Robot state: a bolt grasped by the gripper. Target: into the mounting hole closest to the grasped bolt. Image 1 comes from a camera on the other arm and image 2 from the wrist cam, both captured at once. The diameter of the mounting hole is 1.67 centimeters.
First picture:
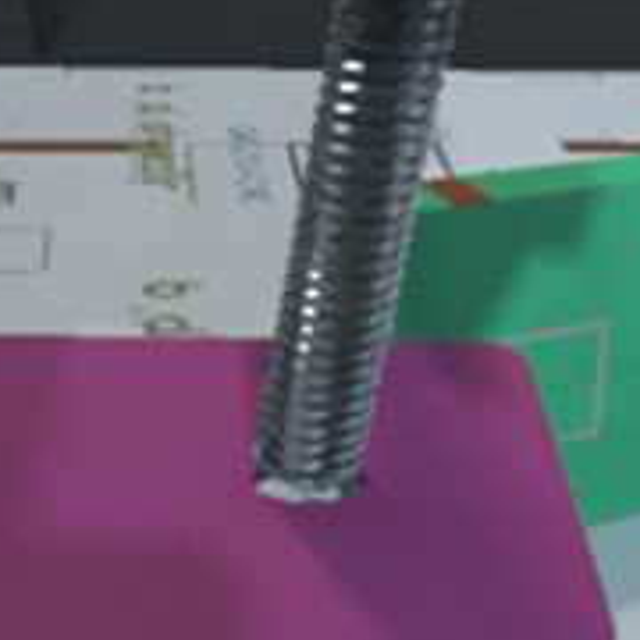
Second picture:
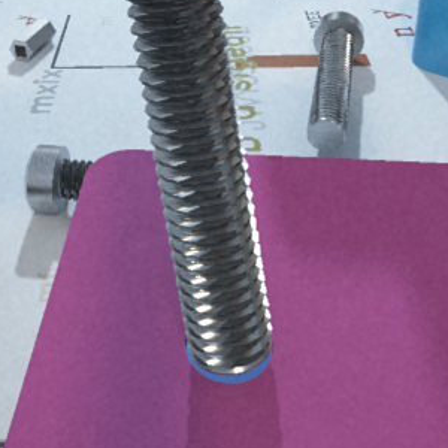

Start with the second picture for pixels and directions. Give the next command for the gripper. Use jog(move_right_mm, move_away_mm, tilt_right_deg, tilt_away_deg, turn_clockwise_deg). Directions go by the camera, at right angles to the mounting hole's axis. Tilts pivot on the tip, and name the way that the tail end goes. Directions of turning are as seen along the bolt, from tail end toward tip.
jog(-0.5, 2.2, 8, -13, 0)
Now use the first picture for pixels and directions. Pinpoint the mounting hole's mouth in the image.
(310, 478)
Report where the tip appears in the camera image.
(306, 459)
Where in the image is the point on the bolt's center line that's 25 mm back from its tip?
(336, 311)
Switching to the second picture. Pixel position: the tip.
(231, 347)
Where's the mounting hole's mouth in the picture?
(228, 343)
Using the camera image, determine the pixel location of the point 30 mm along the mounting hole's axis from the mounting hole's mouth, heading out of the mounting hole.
(229, 228)
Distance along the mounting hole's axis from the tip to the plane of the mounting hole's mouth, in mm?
2.0 mm
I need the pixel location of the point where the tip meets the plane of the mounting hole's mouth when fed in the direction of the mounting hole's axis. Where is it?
(231, 354)
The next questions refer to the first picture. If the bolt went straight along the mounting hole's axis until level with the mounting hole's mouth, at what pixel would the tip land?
(306, 472)
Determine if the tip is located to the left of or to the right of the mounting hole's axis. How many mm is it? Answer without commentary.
left, 0.5 mm
